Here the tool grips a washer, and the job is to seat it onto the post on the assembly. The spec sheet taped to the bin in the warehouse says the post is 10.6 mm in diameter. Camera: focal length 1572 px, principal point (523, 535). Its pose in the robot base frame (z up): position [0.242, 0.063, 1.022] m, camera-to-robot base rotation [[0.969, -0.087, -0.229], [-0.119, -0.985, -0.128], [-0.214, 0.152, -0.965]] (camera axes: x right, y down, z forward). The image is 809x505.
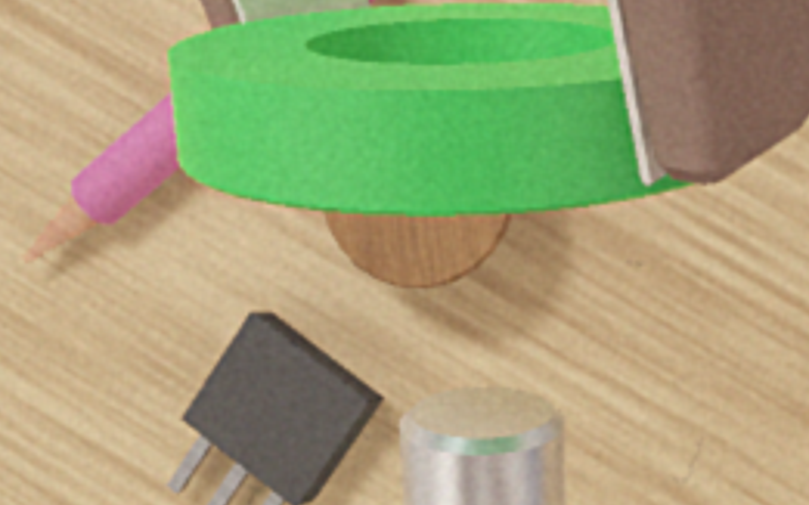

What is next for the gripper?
It's lined up and straight, so slide it straight on.

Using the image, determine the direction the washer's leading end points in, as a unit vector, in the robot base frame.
[-0.16, -0.95, -0.28]

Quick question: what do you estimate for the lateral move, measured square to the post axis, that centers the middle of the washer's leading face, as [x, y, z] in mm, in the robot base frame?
[0.2, 0.5, -1.9]

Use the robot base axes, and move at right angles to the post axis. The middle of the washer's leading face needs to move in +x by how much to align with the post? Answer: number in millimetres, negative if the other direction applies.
0.2

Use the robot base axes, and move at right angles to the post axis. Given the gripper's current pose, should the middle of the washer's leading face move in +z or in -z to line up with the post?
-z

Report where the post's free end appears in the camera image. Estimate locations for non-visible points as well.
(482, 411)

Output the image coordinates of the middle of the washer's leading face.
(465, 148)

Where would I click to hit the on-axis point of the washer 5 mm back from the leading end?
(462, 57)

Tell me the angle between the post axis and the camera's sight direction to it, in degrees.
69 degrees

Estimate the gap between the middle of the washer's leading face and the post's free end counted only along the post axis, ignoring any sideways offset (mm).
16.8 mm

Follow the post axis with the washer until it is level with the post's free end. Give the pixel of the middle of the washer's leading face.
(473, 422)

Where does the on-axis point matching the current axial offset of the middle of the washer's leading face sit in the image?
(474, 141)

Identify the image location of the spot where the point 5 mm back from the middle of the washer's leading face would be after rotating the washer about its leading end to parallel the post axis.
(462, 57)
